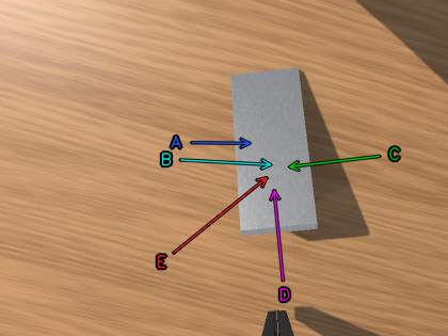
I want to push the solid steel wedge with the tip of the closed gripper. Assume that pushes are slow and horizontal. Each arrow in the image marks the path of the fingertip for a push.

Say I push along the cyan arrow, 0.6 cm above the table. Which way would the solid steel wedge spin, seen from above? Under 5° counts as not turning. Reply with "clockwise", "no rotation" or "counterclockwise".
no rotation
